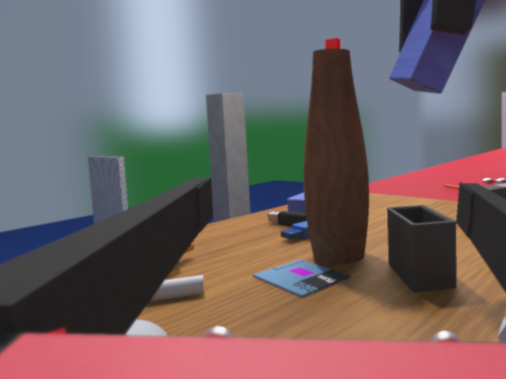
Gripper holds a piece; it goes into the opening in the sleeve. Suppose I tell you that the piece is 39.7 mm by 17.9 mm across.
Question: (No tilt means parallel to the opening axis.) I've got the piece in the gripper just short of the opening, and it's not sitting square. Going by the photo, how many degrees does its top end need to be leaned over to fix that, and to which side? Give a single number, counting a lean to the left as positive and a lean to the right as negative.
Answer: 26°
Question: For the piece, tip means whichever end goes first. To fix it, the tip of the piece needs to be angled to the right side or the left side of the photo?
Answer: It needs to be angled to the right side.
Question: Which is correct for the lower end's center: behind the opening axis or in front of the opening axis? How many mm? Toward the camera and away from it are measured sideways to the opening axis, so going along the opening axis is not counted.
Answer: Can't tell exactly from this view: probably between 8 mm in front and 3 mm behind. A closer look or another angle would help.
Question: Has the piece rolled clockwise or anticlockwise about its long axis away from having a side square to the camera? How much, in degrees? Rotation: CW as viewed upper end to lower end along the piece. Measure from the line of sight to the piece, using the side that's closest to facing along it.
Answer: Anticlockwise, 17°
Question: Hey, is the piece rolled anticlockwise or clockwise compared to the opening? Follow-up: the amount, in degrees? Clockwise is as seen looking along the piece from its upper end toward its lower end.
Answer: 0°
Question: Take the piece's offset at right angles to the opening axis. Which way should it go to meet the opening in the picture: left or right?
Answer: Right
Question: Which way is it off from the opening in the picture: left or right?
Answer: Left
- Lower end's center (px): (412, 86)
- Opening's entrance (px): (418, 213)
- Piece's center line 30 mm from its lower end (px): (437, 33)
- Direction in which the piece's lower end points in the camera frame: [-0.40, 0.91, 0.12]
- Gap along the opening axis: 70 mm
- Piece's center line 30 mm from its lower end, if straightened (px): (411, 28)
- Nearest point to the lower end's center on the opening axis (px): (416, 86)
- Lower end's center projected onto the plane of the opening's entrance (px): (415, 213)
